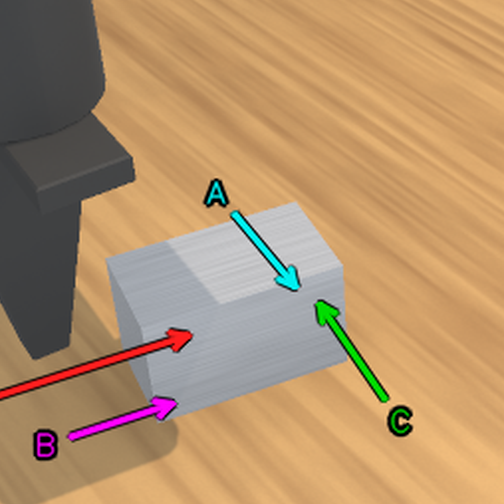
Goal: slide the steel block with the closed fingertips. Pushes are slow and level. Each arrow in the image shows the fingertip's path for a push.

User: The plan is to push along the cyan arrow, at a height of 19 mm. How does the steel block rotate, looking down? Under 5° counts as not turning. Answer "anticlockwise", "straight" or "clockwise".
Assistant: clockwise
